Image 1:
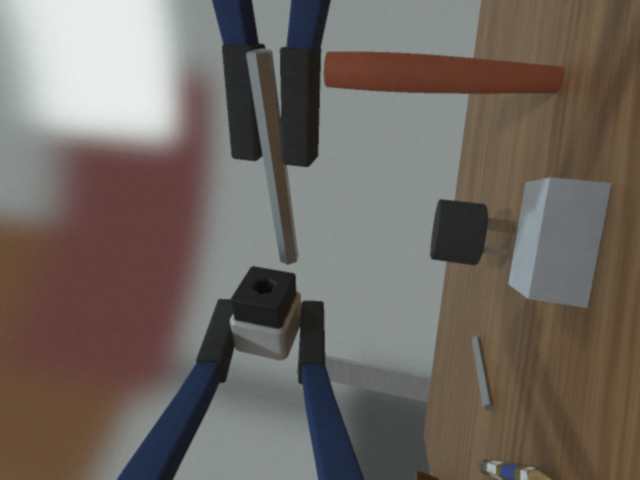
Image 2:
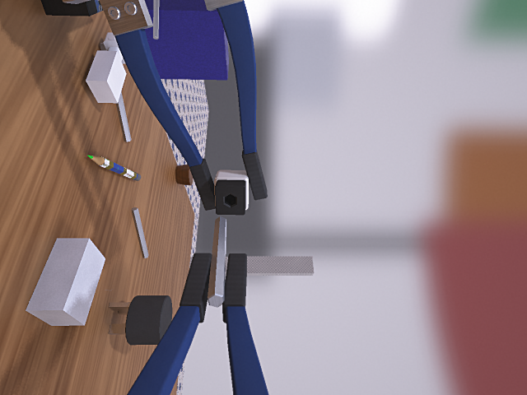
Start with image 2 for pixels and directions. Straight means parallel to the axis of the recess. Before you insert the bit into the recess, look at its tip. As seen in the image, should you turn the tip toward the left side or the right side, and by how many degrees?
The right side, 4 degrees

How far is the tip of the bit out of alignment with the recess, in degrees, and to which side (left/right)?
4 degrees, left

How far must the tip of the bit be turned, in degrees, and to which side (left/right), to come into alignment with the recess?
4 degrees, right

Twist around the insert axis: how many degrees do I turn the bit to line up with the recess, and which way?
7°, clockwise

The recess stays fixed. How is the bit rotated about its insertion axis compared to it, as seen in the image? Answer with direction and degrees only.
counterclockwise 7 degrees

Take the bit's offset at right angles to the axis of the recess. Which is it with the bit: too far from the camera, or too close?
Too far from the camera, 12 mm.

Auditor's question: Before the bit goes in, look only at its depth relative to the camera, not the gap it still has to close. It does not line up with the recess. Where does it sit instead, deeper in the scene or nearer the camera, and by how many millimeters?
Deeper in the scene, 12 mm

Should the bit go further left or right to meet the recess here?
right

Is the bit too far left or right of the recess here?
left
